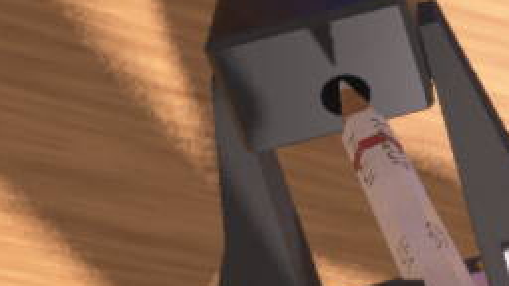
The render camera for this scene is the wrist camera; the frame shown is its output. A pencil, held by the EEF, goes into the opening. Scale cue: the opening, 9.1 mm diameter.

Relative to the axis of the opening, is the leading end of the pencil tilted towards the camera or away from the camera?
away
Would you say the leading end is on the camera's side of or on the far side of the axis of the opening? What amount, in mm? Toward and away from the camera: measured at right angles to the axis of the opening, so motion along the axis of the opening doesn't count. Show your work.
Leading end at (342, 83), opening at (345, 95)
Gap along the axis ≈ 2.8 mm
Pushed straight in, it lands at (342, 74)
Its miss has a component of 21.8 px towards the camera
Scale that way ≈ 4.69 px/mm
Offset = 21.8 / 4.69 = 4.6 mm
Answer: 4.6 mm to the camera's side
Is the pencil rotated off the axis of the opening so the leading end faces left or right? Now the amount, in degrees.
12° left
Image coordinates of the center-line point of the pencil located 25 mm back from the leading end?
(376, 154)
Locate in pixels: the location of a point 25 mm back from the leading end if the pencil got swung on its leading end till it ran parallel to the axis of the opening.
(340, 176)
